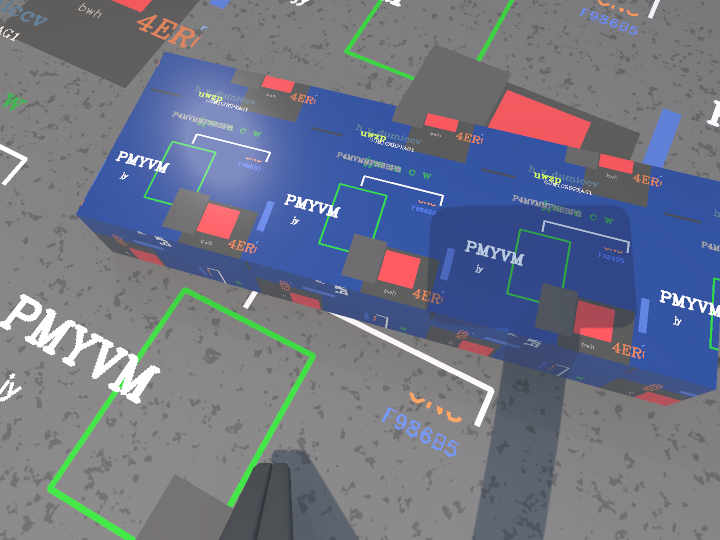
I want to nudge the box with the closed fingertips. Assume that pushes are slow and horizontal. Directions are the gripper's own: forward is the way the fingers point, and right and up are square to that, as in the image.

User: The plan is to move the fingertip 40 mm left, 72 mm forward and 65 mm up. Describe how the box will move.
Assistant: It slides, and turns clockwise by about 20° (seen from above).

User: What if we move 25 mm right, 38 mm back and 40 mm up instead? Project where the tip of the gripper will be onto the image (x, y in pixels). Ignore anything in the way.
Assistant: [382, 461]
